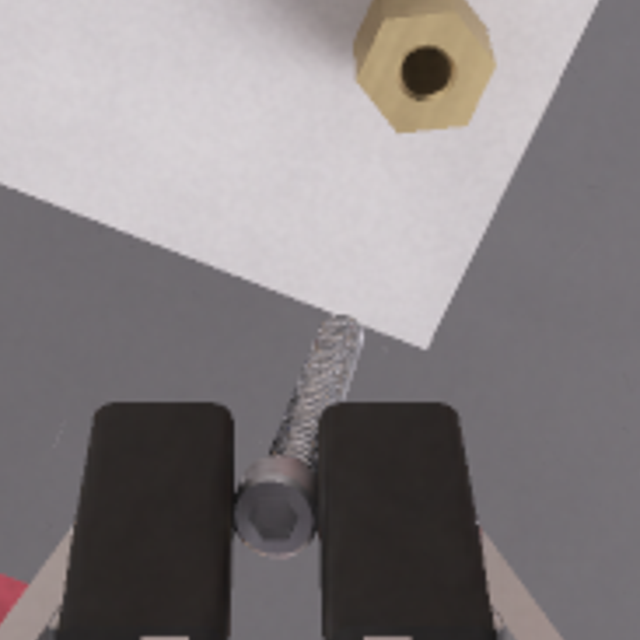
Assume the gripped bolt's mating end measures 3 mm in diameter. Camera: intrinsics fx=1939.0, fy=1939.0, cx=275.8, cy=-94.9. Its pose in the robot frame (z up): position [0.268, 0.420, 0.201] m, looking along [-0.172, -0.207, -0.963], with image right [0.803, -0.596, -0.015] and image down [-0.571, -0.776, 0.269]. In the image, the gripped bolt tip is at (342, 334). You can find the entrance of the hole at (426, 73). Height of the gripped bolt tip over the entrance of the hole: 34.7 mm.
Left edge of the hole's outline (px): (400, 75)
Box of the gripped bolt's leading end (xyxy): [319, 313, 364, 356]
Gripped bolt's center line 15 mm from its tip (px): (304, 434)
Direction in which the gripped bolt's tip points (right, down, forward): [0.17, -0.16, 0.97]
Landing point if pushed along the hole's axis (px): (334, 128)
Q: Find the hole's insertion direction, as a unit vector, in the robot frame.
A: [0.00, 0.00, -1.00]
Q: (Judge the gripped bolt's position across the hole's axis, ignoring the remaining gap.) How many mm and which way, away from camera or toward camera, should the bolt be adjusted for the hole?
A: 4.0 mm toward the camera.
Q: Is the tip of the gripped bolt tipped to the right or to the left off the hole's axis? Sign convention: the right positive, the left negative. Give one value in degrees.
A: 8
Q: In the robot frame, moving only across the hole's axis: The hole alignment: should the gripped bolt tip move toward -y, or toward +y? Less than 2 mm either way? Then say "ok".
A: ok
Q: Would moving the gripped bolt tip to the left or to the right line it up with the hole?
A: Right
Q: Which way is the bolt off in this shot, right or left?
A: It's off to the left.
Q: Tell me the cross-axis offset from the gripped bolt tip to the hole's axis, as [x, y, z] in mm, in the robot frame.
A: [8.7, -0.5, 0.0]
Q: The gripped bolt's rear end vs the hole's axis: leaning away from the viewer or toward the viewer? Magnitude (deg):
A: 7° toward
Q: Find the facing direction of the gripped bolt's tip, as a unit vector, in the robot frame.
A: [0.06, -0.18, -0.98]
